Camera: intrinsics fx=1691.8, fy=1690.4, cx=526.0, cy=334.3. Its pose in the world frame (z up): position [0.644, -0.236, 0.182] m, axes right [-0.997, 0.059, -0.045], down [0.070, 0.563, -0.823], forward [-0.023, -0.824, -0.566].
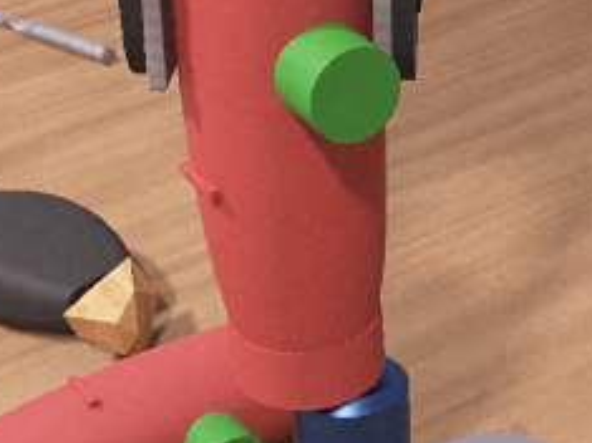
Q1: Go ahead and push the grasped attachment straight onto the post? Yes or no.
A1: No. Swing the grasped attachment's tail end 2 degrees further from the camera, pivoting on its leading end. Shift the grasped attachment 5 mm to the right and 1 mm nearer to the camera. Then guide it straight on.
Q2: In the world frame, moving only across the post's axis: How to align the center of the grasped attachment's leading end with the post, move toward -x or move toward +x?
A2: -x
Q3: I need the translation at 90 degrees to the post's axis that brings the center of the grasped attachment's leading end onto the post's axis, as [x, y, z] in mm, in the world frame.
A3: [-5.2, 0.6, -0.3]
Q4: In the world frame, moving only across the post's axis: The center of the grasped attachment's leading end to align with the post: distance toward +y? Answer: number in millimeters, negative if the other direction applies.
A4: 1
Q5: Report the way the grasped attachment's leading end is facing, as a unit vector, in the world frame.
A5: [0.04, 0.00, -1.00]
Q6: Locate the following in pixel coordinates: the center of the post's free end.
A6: (349, 372)
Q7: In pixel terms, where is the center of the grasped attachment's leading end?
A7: (310, 366)
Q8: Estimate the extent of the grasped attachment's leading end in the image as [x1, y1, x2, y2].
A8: [234, 325, 384, 412]
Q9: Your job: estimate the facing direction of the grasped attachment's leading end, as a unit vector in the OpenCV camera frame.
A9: [0.01, 0.83, 0.56]
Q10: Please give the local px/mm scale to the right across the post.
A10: 7.5
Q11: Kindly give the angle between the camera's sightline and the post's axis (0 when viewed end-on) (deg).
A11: 57 degrees
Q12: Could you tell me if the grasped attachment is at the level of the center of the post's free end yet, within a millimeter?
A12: yes
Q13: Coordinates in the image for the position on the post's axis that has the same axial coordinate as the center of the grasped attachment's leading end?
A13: (349, 368)
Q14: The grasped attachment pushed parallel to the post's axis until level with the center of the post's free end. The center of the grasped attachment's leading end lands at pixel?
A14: (310, 370)
